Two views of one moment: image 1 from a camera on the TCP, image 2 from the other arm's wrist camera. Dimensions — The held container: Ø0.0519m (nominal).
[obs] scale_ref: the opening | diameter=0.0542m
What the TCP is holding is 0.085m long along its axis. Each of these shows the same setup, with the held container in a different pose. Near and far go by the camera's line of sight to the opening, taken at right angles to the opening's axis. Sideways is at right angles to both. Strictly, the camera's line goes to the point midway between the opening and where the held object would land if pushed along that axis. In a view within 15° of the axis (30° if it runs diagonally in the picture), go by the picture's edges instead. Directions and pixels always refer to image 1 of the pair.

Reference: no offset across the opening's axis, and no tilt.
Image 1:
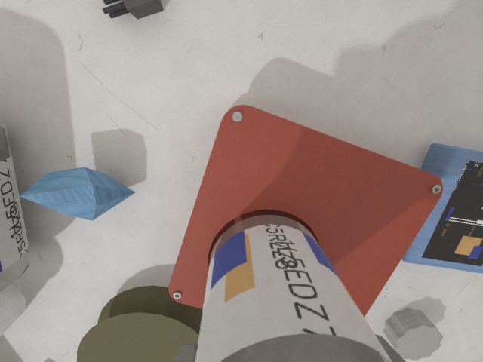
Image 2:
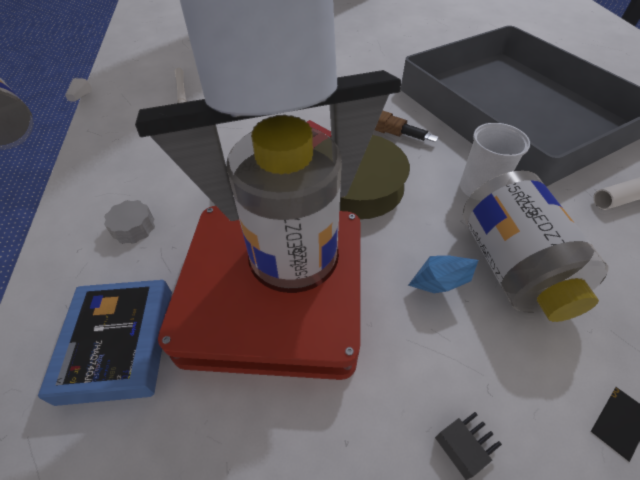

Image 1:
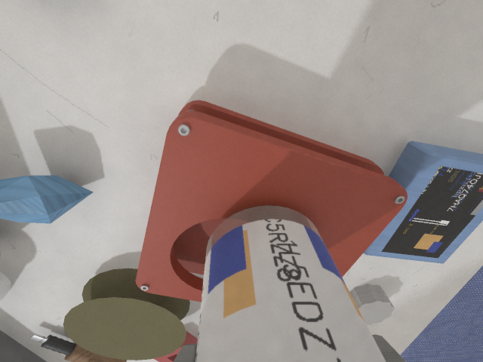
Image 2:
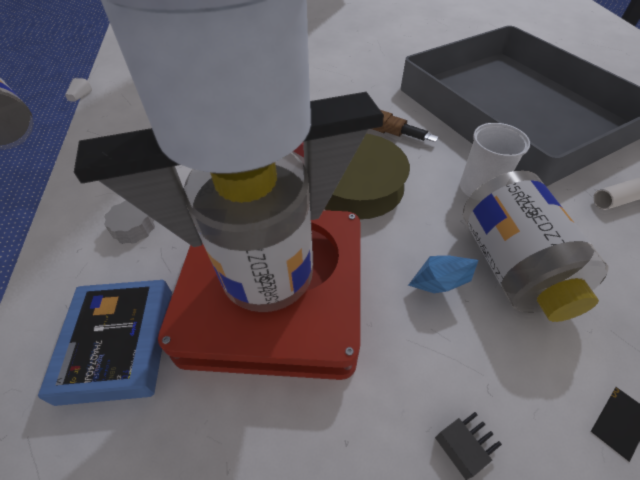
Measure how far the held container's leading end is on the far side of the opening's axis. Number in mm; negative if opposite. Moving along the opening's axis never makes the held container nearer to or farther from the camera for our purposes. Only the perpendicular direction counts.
-10
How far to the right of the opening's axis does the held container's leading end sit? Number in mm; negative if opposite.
18
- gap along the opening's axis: 3 mm

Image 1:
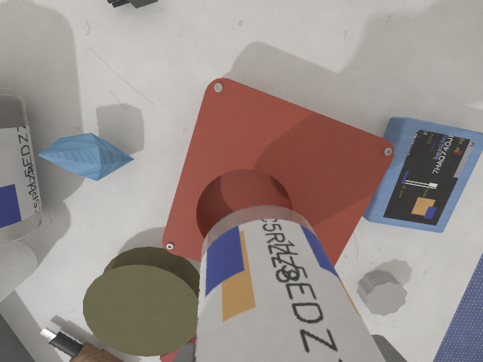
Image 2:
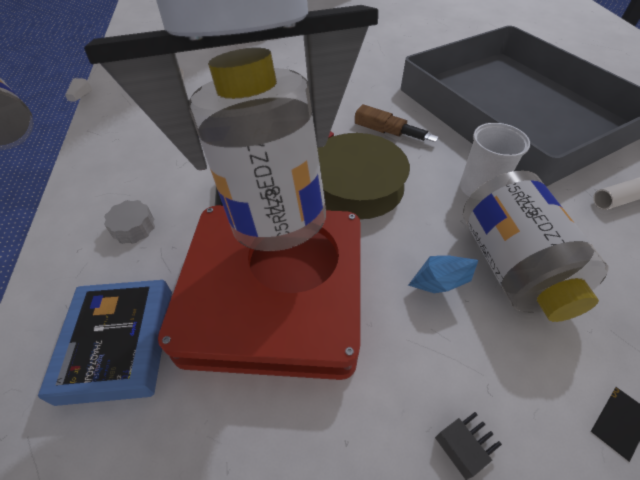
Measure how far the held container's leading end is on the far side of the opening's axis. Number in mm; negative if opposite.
5
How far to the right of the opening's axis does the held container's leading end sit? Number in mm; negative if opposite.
5
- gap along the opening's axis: 26 mm

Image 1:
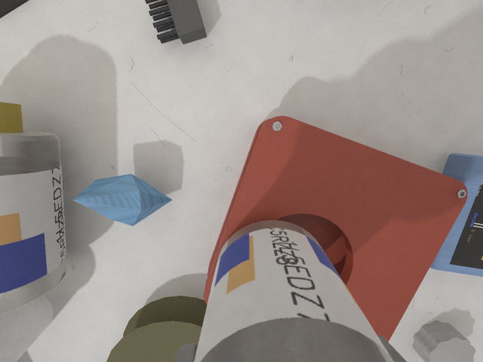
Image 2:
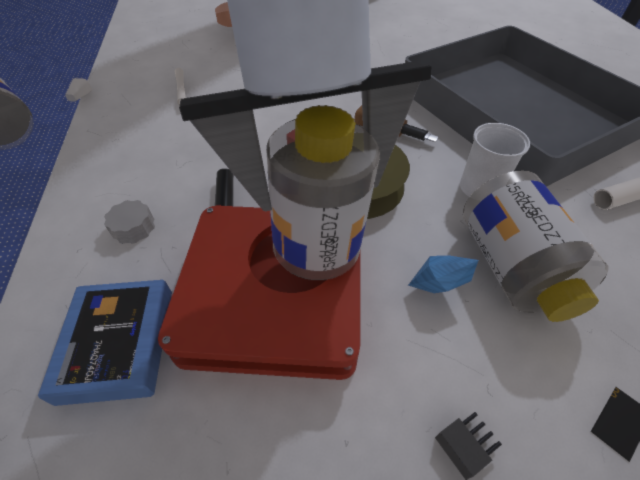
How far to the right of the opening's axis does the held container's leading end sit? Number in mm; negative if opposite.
-13
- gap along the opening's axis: 3 mm

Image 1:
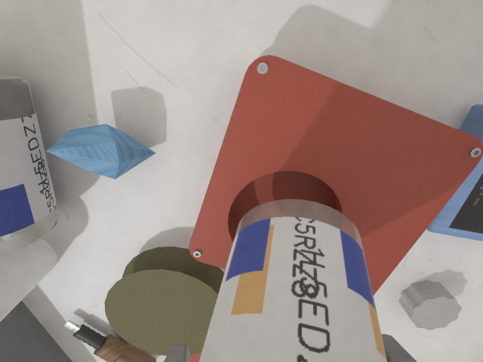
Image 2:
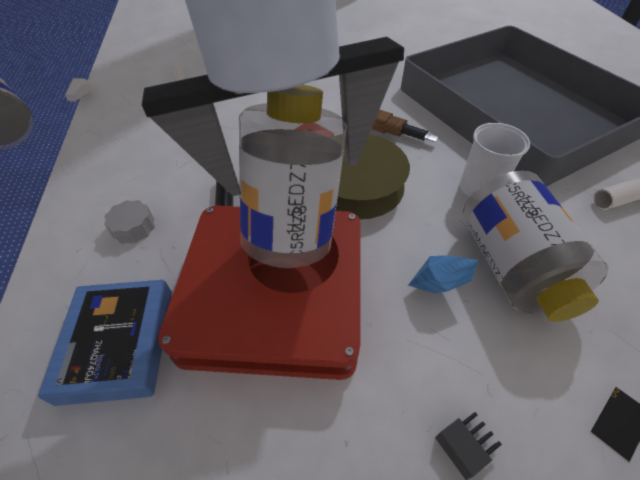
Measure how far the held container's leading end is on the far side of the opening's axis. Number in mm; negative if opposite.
3
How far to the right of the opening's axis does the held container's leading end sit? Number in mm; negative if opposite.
3
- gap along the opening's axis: 10 mm
